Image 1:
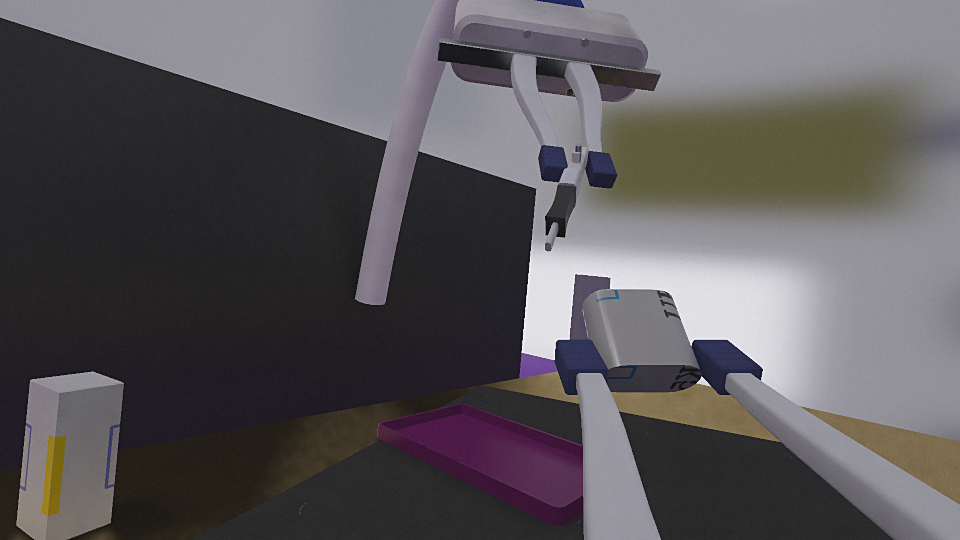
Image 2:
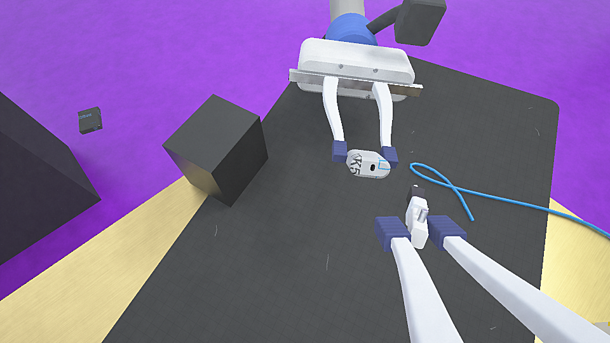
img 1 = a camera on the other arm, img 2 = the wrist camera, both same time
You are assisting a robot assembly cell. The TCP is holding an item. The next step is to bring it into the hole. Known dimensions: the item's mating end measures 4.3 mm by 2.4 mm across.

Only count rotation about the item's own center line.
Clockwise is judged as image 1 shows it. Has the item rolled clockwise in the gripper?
No
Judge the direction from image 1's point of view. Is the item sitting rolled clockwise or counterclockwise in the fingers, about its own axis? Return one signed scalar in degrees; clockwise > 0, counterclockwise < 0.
-15
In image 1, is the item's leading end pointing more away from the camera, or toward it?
Toward
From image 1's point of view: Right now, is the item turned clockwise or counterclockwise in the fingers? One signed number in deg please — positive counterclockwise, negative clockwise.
15
